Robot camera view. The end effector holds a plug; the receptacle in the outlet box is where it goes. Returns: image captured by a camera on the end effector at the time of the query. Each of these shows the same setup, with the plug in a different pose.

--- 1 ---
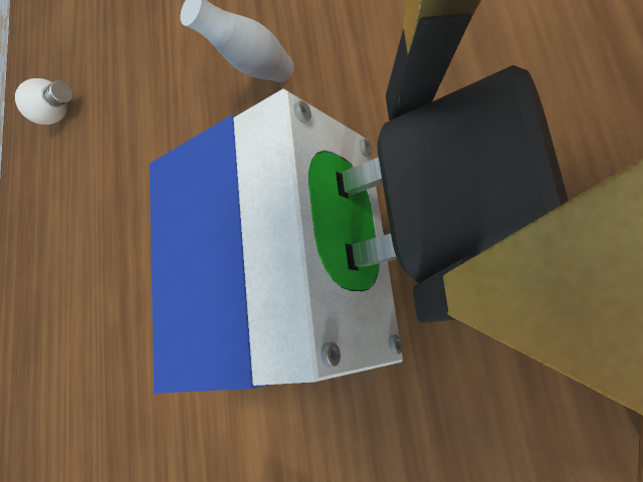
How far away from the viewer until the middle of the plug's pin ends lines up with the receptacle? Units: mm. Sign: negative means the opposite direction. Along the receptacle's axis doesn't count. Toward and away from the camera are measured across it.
0.0

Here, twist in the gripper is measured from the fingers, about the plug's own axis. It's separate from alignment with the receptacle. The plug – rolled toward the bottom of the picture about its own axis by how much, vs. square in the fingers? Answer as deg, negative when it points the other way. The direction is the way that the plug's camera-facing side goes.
0

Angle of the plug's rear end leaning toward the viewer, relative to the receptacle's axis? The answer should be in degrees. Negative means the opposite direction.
0

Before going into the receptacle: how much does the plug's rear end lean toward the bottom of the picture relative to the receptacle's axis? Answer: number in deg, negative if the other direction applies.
0

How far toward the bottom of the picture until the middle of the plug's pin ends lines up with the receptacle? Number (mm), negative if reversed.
0.0
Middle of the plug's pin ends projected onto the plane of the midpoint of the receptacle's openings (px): (346, 220)

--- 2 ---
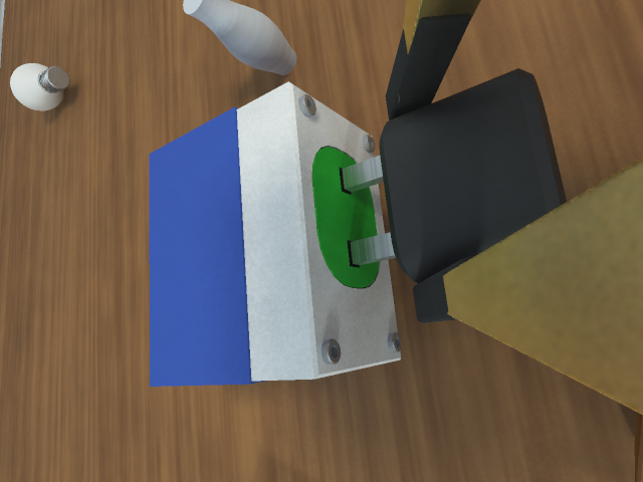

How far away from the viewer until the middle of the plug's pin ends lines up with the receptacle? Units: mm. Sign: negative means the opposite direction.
0.0

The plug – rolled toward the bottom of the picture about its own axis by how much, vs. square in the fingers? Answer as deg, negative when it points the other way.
0

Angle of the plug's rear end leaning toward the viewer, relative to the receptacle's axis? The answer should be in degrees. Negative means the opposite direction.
0

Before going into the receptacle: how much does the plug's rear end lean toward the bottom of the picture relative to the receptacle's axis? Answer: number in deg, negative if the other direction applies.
0

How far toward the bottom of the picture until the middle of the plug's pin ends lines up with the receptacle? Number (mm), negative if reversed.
0.0
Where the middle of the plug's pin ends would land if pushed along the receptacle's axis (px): (349, 216)

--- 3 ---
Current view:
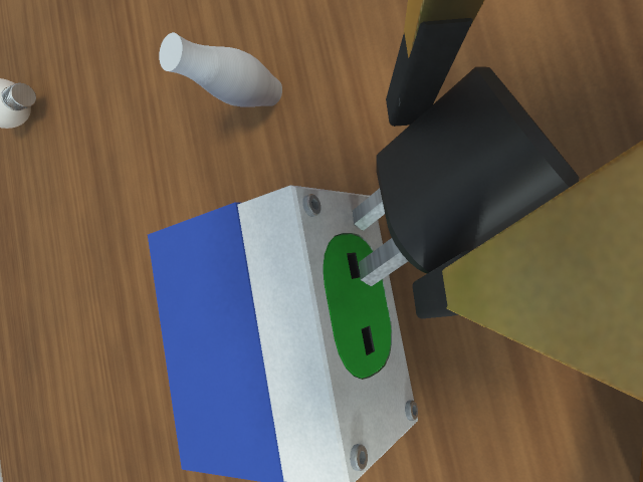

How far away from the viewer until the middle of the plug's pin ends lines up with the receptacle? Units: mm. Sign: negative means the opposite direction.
2.1

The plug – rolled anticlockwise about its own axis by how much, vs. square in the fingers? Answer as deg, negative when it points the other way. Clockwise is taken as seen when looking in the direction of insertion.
-27

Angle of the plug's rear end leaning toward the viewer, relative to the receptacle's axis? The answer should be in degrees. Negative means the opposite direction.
1

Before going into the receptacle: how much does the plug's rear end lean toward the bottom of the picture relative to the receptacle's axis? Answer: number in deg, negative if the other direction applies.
-22

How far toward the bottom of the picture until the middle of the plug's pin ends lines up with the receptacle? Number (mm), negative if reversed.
15.9
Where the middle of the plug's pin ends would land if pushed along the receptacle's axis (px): (346, 249)

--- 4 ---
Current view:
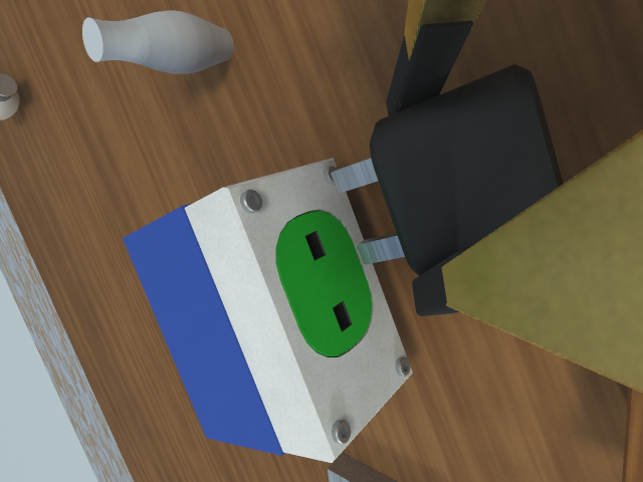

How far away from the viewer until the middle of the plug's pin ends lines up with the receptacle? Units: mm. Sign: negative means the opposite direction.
-7.1

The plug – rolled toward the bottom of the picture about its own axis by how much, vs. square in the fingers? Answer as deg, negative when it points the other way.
27

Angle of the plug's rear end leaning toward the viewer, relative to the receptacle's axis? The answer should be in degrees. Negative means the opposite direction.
-10

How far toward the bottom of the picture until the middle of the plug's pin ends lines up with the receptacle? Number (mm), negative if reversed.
16.2
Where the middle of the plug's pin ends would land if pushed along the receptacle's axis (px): (331, 223)

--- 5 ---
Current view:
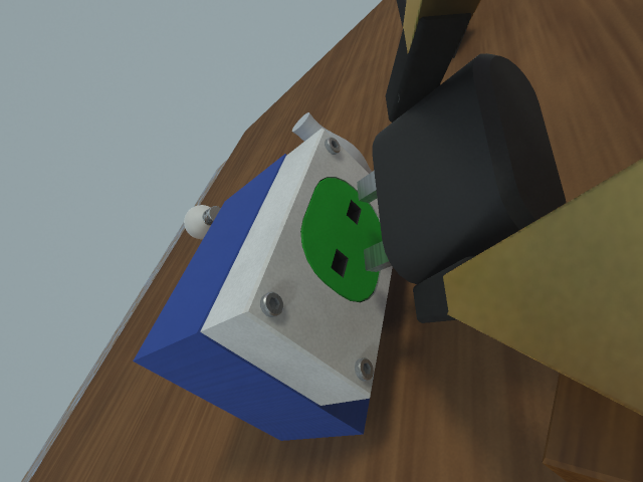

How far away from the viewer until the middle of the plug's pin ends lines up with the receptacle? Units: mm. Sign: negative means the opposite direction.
-0.1

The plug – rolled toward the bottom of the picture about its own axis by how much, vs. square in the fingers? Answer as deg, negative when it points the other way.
-5

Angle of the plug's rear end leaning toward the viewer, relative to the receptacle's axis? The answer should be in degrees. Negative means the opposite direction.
11

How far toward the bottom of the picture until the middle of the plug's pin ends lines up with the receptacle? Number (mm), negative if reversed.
0.2
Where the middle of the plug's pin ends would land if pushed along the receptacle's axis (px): (347, 235)

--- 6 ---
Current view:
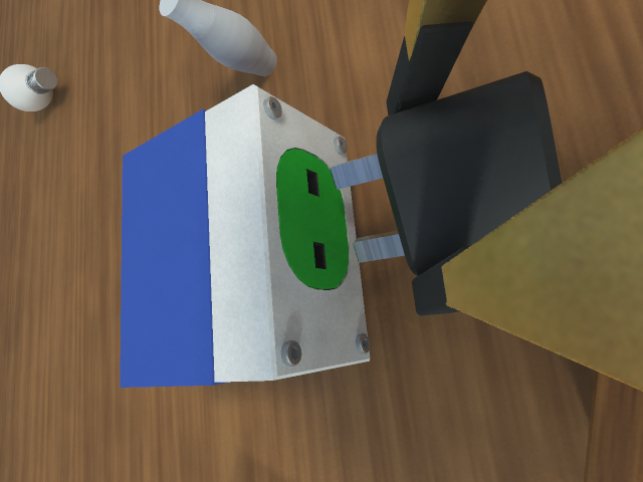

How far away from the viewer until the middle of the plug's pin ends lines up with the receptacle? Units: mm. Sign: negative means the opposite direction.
-2.3

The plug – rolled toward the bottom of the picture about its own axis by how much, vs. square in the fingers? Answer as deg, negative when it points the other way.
28

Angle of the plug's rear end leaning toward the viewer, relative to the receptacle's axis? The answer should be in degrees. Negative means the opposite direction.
-6

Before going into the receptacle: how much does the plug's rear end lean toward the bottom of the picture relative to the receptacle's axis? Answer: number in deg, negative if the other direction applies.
3

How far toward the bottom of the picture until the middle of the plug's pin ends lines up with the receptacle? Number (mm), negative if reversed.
-1.3
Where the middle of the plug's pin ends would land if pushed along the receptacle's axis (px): (321, 221)
